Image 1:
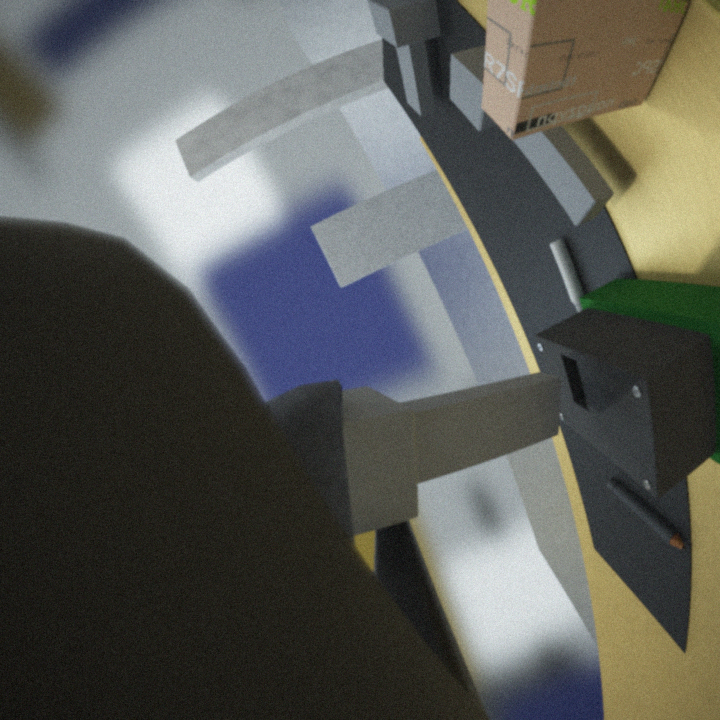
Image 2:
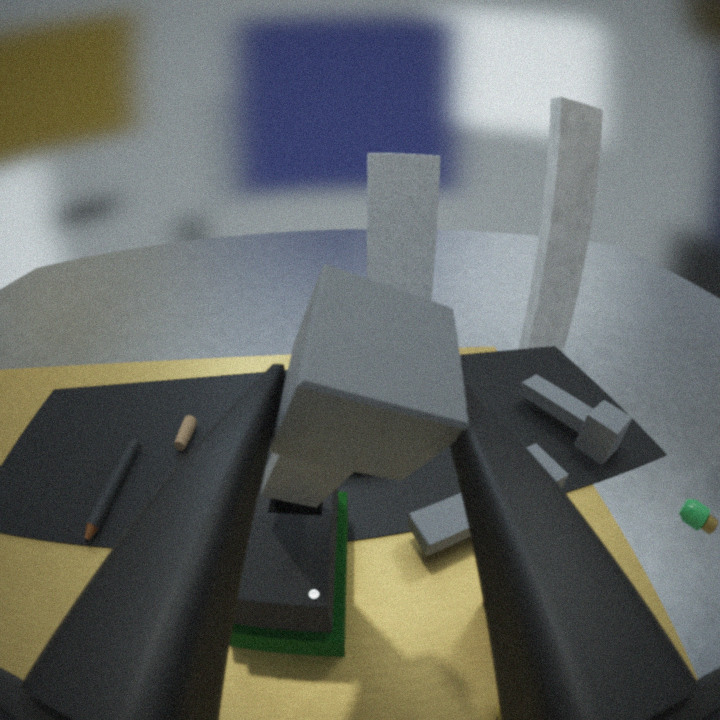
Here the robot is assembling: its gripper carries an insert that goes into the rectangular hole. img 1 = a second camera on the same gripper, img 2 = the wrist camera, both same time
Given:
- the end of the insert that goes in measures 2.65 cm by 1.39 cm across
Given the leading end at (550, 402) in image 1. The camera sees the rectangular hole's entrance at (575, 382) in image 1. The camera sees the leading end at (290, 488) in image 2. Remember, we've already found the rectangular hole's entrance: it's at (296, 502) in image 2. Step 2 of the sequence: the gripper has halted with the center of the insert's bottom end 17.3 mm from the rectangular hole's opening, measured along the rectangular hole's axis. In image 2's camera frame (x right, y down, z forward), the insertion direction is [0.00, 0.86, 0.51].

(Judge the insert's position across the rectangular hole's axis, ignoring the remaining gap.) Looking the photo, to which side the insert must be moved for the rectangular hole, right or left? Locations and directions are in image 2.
Right
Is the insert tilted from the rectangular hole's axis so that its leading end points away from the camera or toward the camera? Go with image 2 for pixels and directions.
Away
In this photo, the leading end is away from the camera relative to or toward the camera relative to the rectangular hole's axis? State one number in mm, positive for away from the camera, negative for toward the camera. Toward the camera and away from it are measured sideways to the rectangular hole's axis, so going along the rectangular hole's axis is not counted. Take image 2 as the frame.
-5
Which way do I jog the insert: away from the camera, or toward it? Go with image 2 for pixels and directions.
away
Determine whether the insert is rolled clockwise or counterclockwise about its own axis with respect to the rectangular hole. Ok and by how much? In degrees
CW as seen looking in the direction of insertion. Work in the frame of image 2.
0°
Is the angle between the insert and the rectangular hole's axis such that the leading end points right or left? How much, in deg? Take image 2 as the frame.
14° left
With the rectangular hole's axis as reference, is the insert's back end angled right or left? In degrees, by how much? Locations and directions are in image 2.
14° right
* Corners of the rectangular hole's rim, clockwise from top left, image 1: (560, 353), (576, 360), (589, 412), (573, 402)
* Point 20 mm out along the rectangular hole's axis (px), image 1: (540, 401)
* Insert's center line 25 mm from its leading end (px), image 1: (510, 415)
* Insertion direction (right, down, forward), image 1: [0.90, -0.43, -0.10]
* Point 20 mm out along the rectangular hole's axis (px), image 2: (291, 477)
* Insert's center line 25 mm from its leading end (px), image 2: (302, 471)
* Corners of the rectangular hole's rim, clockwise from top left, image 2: (272, 490), (323, 492), (321, 515), (267, 512)
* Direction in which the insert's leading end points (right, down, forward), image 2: [-0.35, 0.58, 0.74]
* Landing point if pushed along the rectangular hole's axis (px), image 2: (294, 510)
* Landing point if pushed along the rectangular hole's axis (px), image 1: (580, 385)
